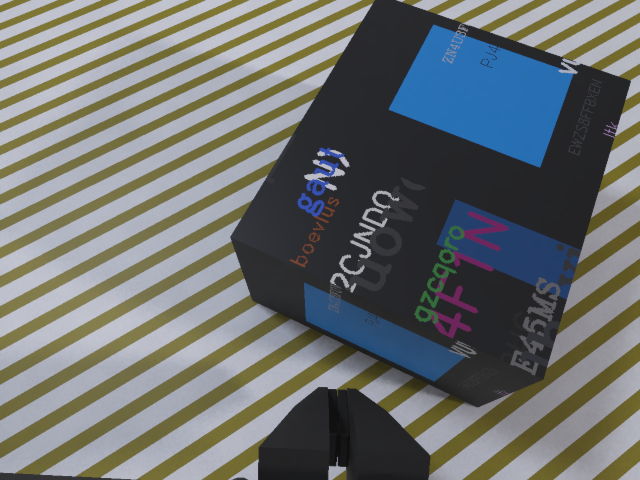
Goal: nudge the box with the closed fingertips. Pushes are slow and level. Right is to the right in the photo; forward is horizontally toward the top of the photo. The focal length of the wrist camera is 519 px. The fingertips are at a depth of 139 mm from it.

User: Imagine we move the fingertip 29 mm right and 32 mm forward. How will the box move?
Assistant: It slides, and turns counterclockwise by about 15° (seen from above).

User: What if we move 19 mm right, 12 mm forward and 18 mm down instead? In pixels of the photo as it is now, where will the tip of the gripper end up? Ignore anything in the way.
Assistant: (395, 368)
